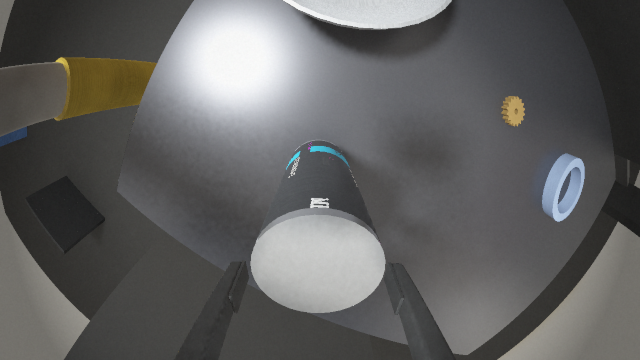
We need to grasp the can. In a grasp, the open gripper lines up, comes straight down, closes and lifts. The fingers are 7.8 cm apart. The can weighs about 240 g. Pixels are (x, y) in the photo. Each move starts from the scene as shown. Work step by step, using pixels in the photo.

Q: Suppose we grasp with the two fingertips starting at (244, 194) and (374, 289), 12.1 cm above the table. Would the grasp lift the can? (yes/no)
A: Way in: clear.
The fingers overlap it by 1.3 cm from their tips.
Width at the pads: 5.2 cm
Once gripped, the pads press on it head-on.
Weight: about 240 g
Center of mass: (318, 199), 0.1 cm horizontally from the middle of where it's gripped
The pads can hold that.
Answer: yes

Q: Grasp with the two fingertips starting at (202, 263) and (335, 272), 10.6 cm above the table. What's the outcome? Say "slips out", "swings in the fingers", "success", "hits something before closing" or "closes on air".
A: Way in: a finger hits the can at (343, 302).
Answer: hits something before closing

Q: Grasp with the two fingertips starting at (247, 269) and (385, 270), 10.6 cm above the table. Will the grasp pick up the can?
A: Way in: clear.
The fingers overlap it by 2.8 cm from their tips.
They meet a corner or a slope.
That's too steep for friction to hold.
Answer: No.

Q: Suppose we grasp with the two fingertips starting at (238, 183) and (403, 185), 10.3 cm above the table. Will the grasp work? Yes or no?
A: Way in: clear.
The fingers overlap it by 3.1 cm from their tips.
They meet a corner or a slope.
That's too steep for friction to hold.
Answer: No

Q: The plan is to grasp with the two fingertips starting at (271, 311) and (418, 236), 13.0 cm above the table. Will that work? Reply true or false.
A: Way in: clear.
The fingers overlap it by 0.4 cm from their tips.
Width at the pads: 5.0 cm
Once gripped, the pads press on it about 15° from head-on.
Weight: about 240 g
Center of mass: (318, 199), 1.3 cm horizontally from the middle of where it's gripped
The pads can hold that.
Answer: true
